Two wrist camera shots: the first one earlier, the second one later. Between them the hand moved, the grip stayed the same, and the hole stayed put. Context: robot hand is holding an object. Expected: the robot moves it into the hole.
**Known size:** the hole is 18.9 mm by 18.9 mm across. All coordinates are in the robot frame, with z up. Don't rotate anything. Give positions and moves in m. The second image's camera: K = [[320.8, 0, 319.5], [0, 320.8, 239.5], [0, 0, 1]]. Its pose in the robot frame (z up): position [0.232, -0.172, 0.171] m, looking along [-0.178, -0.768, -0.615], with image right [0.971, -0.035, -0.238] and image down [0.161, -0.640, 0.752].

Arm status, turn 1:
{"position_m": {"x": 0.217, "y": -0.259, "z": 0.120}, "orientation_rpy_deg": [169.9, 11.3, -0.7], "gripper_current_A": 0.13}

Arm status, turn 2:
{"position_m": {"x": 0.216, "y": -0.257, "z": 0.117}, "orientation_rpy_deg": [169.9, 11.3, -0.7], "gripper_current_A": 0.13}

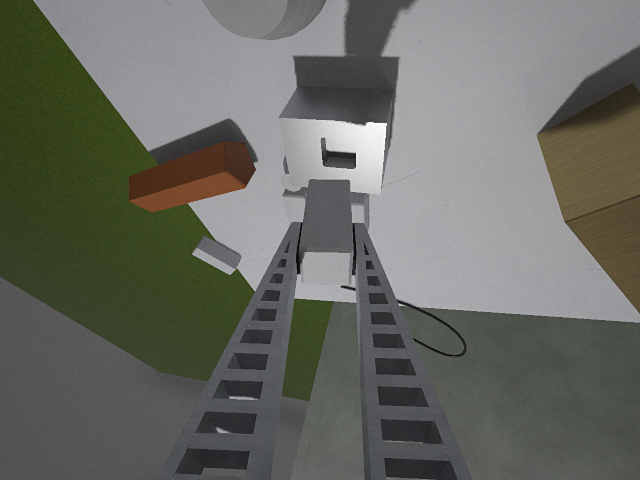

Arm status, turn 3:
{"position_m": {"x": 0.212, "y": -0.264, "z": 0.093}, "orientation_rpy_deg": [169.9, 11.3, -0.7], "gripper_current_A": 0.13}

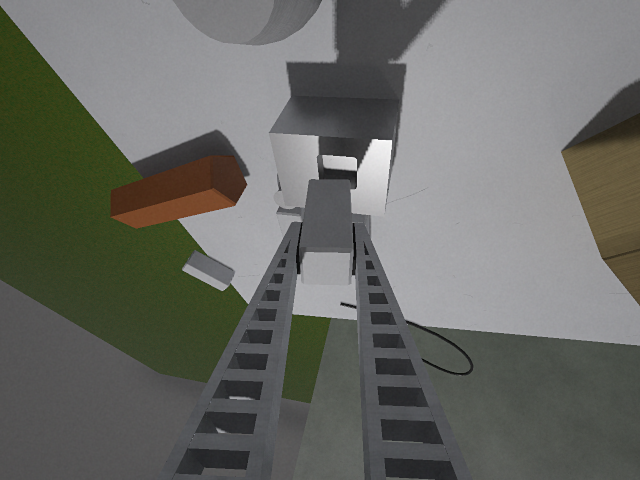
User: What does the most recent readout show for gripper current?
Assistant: 0.13 A
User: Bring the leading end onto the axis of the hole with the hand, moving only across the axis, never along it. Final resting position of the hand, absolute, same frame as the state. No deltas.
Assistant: {"x": 0.212, "y": -0.264, "z": 0.093}
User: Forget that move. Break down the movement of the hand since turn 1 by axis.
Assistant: {"x": -0.005, "y": -0.005, "z": -0.027}
